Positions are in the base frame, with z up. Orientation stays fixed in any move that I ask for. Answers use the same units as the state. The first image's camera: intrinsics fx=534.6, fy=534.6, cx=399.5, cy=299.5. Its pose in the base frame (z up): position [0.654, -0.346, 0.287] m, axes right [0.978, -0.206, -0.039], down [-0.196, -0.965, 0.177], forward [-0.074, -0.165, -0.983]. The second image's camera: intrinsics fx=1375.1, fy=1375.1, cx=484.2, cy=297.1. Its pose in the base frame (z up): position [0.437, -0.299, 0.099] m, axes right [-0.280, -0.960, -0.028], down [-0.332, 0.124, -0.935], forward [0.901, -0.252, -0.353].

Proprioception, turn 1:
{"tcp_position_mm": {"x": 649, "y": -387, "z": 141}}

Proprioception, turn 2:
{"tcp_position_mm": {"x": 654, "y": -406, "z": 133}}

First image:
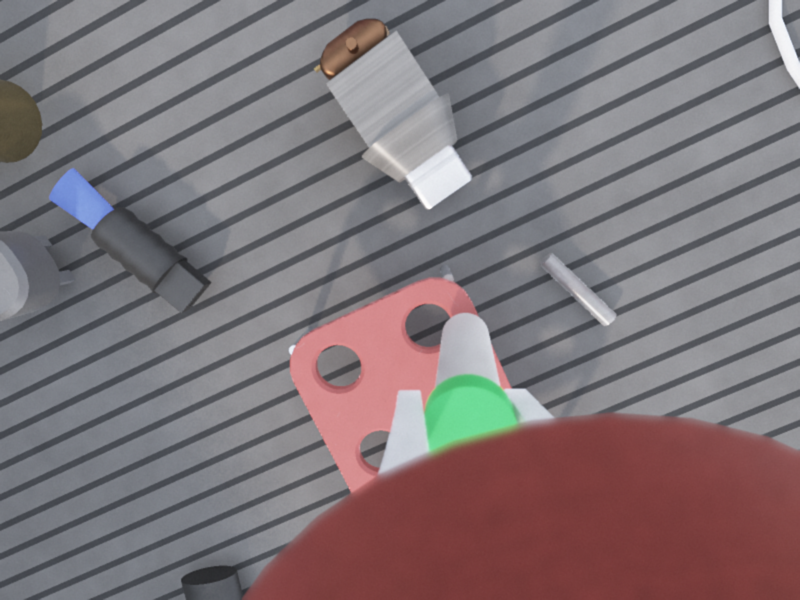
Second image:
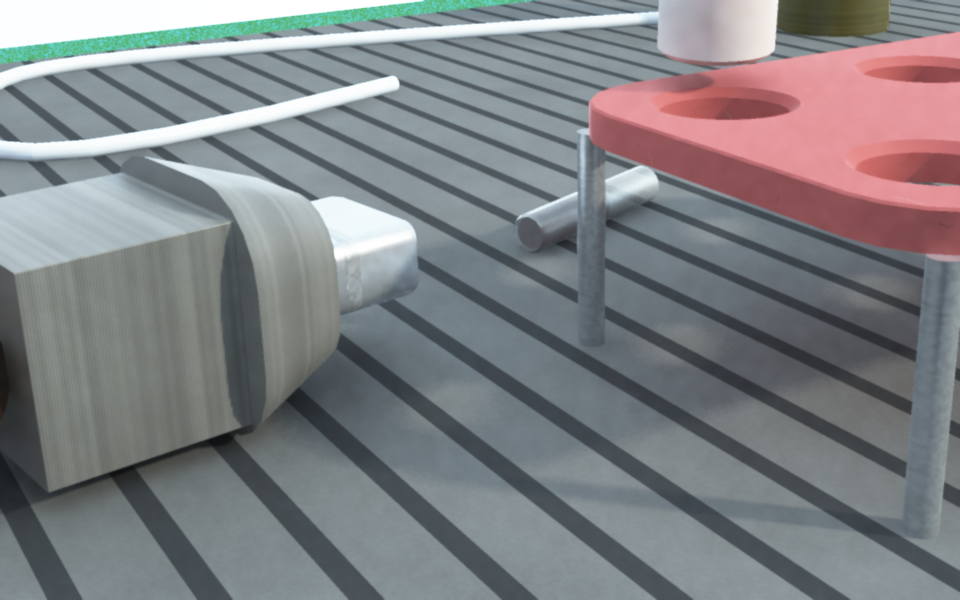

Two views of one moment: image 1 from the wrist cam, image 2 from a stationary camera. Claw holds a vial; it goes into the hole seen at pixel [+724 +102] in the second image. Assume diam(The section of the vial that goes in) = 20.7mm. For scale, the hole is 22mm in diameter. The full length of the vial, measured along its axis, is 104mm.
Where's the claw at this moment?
{"x": 654, "y": -406, "z": 133}
